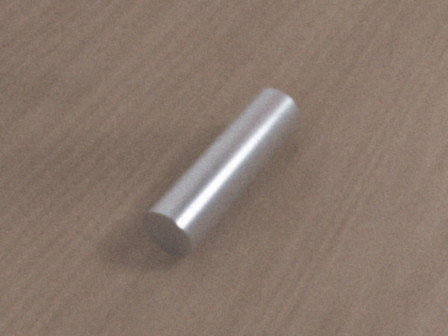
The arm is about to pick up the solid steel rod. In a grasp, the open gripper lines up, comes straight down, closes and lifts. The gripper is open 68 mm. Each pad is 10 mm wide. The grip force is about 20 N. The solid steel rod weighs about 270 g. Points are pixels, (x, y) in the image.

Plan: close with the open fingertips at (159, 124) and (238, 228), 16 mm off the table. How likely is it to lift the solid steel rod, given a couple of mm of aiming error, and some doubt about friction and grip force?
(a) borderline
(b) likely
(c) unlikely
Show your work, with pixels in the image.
Way in: clear.
The fingers overlap it by 6 mm from their tips.
They meet a corner or a slope.
That's too steep for friction to hold.
Answer: c
